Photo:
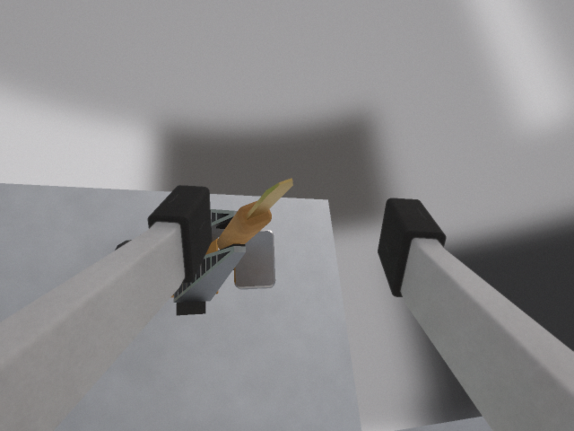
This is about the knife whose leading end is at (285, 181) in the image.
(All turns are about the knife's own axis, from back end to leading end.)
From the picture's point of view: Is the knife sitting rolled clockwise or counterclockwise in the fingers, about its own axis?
Counterclockwise
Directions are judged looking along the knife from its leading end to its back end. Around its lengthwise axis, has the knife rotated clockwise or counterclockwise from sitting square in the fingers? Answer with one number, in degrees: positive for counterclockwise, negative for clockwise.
23
